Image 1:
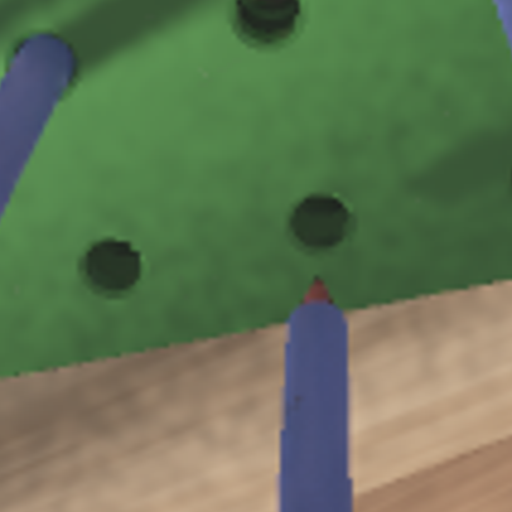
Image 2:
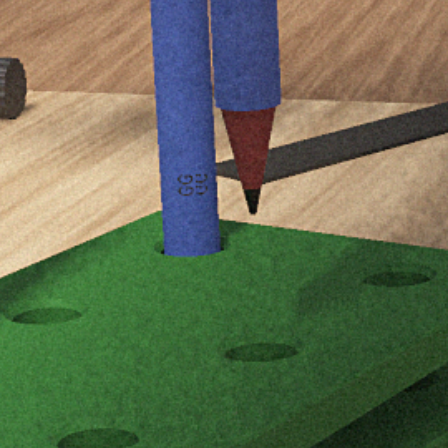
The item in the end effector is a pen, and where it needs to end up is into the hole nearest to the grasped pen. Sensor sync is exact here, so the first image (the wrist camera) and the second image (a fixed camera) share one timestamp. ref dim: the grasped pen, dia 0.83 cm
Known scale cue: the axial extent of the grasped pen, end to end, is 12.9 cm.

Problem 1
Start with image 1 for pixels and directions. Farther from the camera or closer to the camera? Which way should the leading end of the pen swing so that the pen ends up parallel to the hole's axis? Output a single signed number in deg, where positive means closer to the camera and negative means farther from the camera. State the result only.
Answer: 0
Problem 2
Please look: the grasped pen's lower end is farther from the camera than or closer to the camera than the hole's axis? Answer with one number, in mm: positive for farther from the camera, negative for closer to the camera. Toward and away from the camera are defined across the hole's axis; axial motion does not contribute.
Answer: 0.0
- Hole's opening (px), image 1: [320, 225]
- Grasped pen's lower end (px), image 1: [318, 278]
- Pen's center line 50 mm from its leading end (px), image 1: [314, 488]
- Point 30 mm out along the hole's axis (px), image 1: [319, 321]
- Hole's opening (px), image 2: [260, 347]
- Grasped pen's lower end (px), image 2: [253, 214]
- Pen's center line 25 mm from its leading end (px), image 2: [244, 17]
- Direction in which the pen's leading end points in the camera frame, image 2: [0.04, 0.96, 0.26]
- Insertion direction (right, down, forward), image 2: [0.04, 0.96, 0.26]
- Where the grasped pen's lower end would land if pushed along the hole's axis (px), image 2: [259, 347]
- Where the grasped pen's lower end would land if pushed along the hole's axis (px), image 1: [319, 225]
